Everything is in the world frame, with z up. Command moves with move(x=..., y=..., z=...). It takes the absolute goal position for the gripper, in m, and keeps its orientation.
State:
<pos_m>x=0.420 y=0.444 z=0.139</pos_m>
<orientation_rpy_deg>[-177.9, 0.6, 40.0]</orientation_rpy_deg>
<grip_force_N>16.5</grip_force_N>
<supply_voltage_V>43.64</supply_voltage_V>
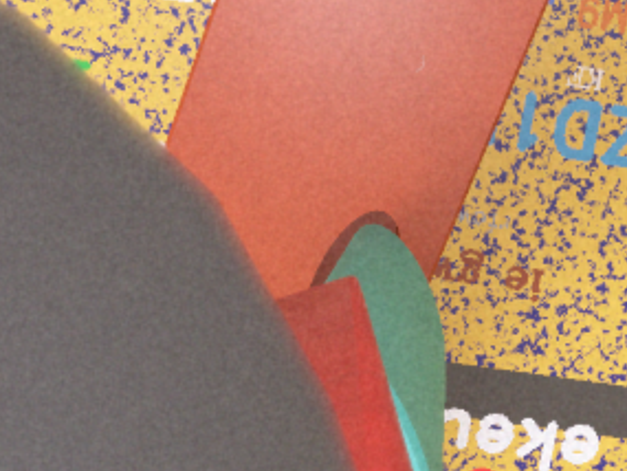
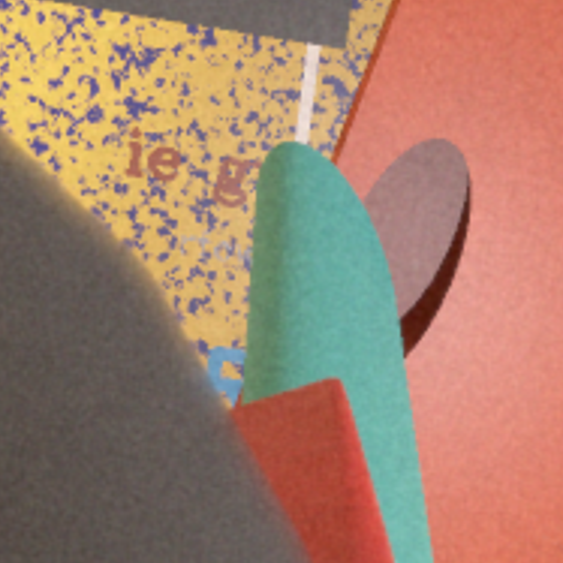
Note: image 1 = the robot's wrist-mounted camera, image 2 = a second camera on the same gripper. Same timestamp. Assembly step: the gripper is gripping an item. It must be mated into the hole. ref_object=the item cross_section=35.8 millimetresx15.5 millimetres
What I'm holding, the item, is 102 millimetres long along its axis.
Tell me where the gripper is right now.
x=0.420 y=0.444 z=0.139
